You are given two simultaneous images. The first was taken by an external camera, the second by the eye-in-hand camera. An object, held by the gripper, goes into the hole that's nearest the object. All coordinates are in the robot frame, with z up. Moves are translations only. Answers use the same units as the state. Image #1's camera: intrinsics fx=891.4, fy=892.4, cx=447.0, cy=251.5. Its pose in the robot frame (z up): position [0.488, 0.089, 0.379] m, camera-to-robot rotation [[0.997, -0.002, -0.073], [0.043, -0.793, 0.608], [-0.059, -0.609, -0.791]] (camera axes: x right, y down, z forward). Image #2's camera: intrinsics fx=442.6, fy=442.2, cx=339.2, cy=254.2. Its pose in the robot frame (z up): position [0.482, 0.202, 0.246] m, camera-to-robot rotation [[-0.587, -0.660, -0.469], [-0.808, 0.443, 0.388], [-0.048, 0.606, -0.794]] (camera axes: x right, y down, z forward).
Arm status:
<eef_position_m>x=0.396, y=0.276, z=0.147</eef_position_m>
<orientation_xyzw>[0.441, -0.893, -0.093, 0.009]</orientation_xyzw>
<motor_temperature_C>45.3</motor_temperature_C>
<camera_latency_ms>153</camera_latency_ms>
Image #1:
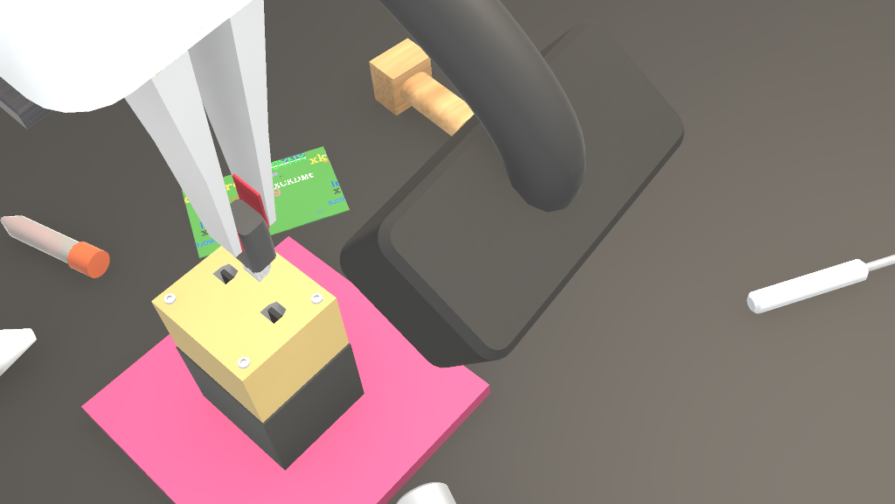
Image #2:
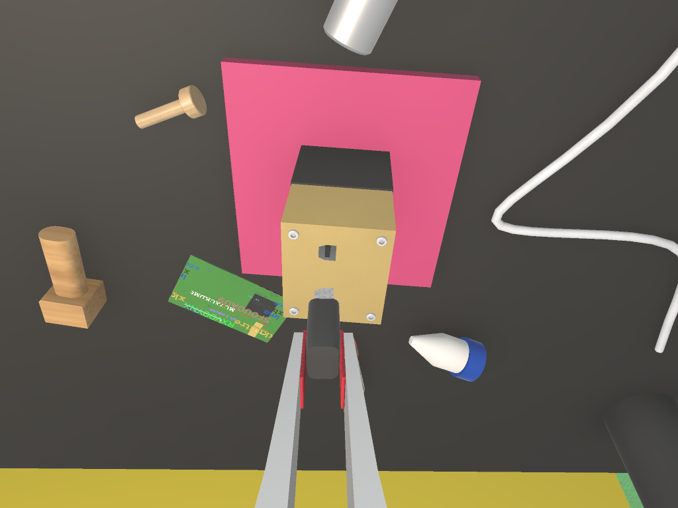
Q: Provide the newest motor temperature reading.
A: 45.3 C
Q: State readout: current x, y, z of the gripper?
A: x=0.396, y=0.276, z=0.147
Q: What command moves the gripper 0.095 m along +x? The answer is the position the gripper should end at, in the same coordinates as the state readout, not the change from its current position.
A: x=0.491, y=0.276, z=0.147
